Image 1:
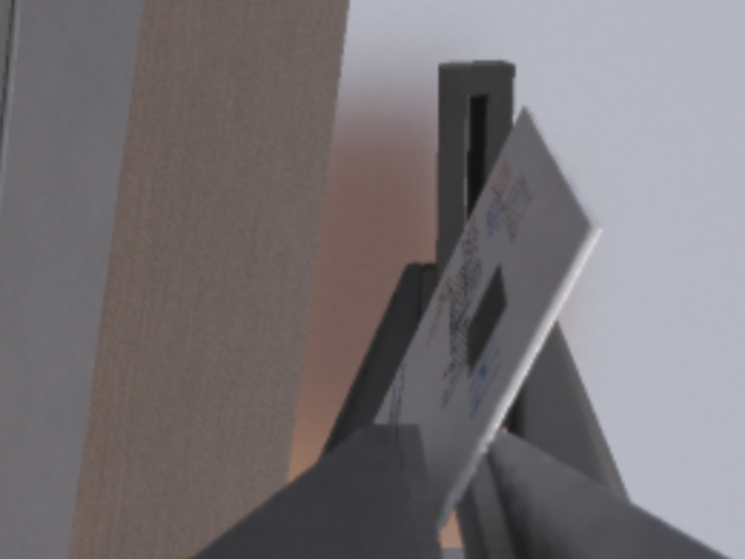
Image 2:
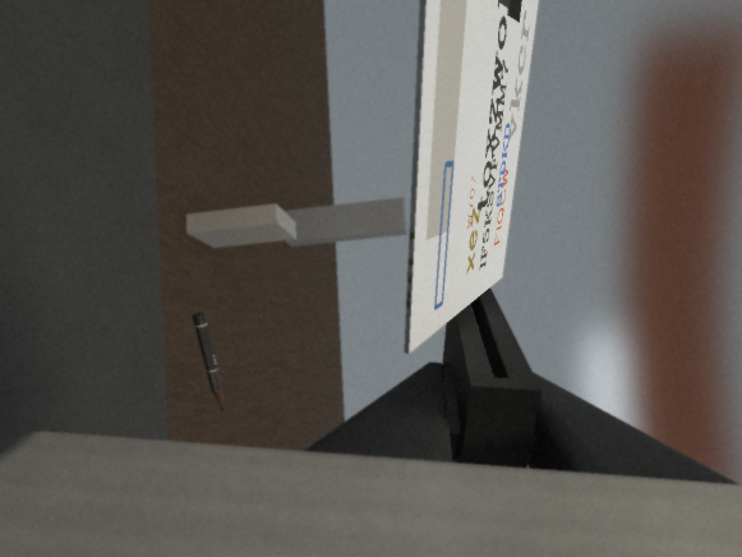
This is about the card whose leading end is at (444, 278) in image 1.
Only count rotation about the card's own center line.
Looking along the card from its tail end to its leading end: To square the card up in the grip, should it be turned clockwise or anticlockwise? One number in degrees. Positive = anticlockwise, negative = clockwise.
18
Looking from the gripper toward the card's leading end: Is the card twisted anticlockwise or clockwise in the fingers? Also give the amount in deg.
Clockwise, 18°
